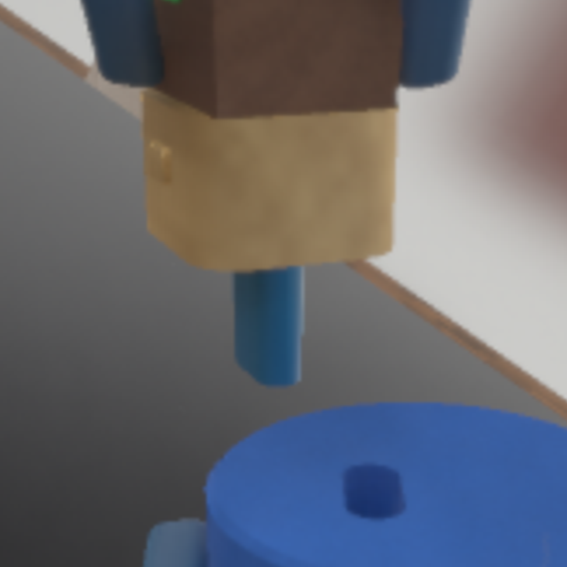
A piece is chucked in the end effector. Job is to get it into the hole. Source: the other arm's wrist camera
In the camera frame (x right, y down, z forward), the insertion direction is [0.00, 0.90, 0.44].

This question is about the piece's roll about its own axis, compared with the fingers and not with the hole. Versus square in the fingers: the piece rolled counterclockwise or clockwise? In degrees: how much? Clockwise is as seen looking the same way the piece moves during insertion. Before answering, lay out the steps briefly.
Across its tip, its midline runs from (246, 372) to (287, 367)
Square in the fingers, that would run from (245, 370) to (289, 370)
So it's rolled about 23° counterclockwise
Answer: counterclockwise, 23°
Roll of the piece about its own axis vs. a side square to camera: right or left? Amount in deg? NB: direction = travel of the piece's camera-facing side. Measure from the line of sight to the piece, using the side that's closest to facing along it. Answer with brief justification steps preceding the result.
Across its tip, its midline runs from (246, 372) to (287, 367)
Square to the camera, that would run from (245, 370) to (289, 370)
So it's rolled about 20° right
Answer: right, 20°
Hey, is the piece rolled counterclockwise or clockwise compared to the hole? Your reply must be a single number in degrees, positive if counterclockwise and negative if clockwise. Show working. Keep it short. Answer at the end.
Across its tip, its midline runs from (246, 372) to (287, 367)
Matched to the hole, that would run from (245, 370) to (289, 370)
So it's rolled about 21° counterclockwise
Answer: 21
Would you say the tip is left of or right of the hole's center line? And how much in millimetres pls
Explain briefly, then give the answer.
Tip at (267, 370), hole at (373, 490)
Gap along the axis ≈ 2.8 mm
Pushed straight in, it lands at (267, 391)
Its miss has a component of 105.7 px left
Scale that way ≈ 8.79 px/mm
Offset = 105.7 / 8.79 = 12.0 mm
Answer: left, 12.0 mm
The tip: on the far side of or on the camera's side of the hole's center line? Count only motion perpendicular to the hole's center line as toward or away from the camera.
far side
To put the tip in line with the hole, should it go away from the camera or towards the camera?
towards
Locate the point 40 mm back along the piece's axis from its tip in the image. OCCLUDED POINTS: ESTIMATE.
(265, 22)
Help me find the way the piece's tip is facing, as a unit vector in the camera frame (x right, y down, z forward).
[0.00, 0.90, 0.44]
